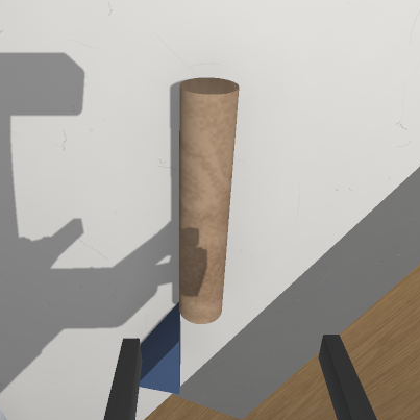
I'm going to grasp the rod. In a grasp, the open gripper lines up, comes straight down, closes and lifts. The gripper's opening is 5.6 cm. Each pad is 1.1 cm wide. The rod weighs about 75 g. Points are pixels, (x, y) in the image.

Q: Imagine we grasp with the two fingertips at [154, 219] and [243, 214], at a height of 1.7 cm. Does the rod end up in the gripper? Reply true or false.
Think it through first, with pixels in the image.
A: Way in: clear.
The fingers overlap it by 1.5 cm from their tips.
Width at the pads: 3.1 cm
Once gripped, the pads press on it about 5° from head-on.
Weight: about 75 g
Center of mass: [204, 215], 0.1 cm horizontally from the middle of where it's gripped
The pads can hold that.
Answer: true
